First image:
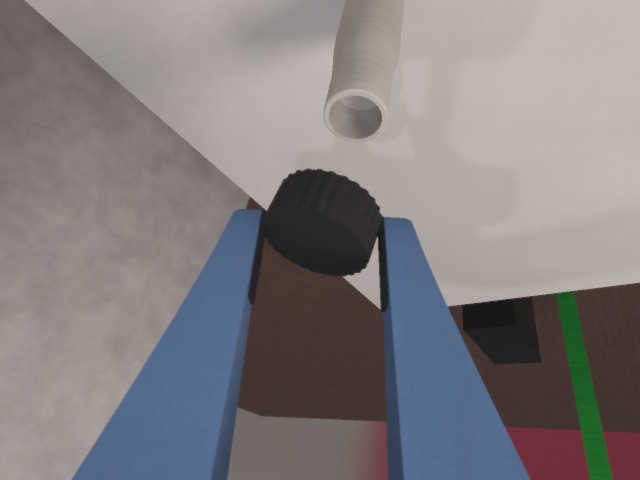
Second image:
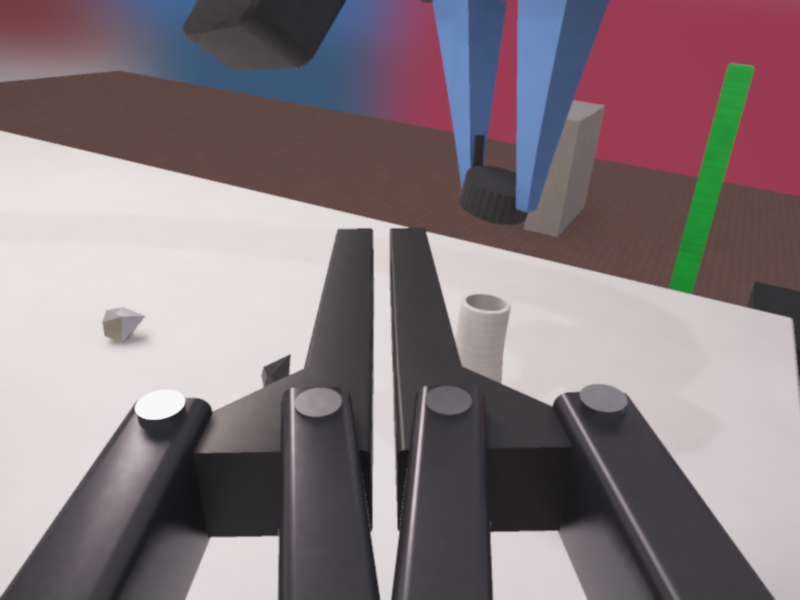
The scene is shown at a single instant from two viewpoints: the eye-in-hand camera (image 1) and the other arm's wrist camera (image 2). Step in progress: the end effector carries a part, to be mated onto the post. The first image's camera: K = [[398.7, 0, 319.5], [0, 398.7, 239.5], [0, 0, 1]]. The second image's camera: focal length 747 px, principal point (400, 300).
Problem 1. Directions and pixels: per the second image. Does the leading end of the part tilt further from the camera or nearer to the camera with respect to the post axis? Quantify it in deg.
7 degrees further
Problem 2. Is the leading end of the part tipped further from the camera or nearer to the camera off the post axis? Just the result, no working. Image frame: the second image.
Further
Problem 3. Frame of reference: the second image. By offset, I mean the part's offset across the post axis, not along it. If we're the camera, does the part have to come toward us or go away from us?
away from us
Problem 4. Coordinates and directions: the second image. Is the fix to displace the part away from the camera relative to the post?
Yes
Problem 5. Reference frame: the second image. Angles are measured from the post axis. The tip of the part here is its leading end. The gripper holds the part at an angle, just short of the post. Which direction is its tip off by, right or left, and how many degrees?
Left, 7 degrees
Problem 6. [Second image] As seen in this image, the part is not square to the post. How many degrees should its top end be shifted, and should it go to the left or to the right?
7 degrees, to the left
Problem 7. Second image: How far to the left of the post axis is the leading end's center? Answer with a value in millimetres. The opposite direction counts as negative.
3
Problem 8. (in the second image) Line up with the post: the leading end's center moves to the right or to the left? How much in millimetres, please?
3 mm right
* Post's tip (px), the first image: (355, 118)
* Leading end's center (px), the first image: (329, 207)
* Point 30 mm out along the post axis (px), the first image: (344, 183)
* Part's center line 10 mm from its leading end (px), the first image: (317, 236)
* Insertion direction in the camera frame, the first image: [0.16, -0.82, 0.55]
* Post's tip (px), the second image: (485, 302)
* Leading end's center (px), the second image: (492, 208)
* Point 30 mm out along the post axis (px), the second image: (495, 239)
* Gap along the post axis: 45 mm
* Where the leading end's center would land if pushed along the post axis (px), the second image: (477, 306)
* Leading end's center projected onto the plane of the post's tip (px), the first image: (349, 102)
